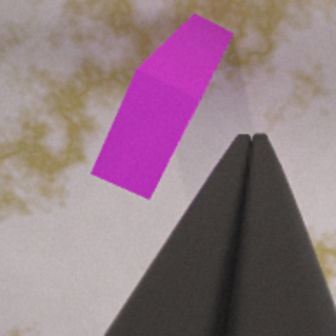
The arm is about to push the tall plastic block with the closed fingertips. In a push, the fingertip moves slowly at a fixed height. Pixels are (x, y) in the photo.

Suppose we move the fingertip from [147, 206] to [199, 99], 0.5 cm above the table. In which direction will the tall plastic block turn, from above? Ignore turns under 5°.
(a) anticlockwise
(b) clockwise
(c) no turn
a
